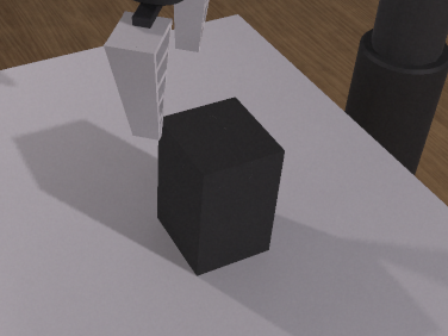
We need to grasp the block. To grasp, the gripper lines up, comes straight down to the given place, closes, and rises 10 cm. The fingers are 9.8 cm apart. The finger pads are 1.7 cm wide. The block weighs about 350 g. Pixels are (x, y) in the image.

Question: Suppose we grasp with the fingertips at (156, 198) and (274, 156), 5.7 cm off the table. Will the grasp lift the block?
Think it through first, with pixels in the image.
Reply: Way in: clear.
The fingers overlap it by 3.8 cm from their tips.
Width at the pads: 6.1 cm
Once gripped, the pads press on it head-on.
Weight: about 350 g
Center of mass: (216, 186), 0.2 cm horizontally from the middle of where it's gripped
The pads can hold that.
Answer: Yes.
